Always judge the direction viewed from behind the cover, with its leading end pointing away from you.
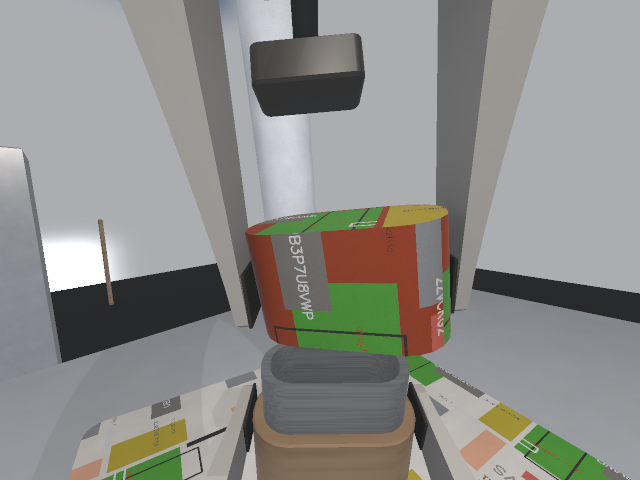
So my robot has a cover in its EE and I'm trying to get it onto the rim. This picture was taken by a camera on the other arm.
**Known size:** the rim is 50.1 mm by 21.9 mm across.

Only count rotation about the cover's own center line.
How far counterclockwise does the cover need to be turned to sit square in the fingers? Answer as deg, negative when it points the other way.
+19
